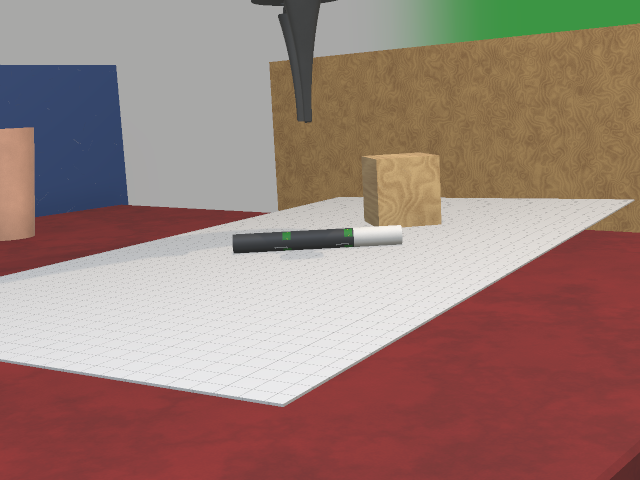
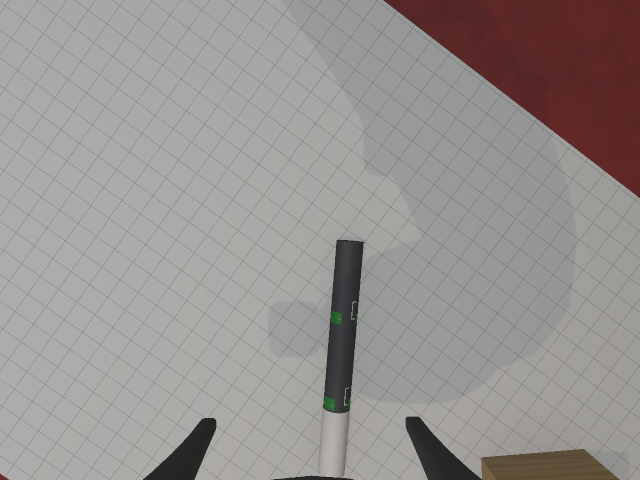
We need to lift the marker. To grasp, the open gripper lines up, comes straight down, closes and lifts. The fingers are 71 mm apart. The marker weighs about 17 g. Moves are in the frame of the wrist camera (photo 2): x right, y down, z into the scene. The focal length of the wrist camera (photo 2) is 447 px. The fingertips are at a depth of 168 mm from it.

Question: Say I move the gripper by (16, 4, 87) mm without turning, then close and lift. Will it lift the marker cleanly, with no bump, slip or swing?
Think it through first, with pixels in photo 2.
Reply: Open fingertips: (279, 368) and (403, 367)
Their height above the table: 19 mm
Way in: clear.
Between the pads: nothing. They close 3 mm short of it.
Answer: No
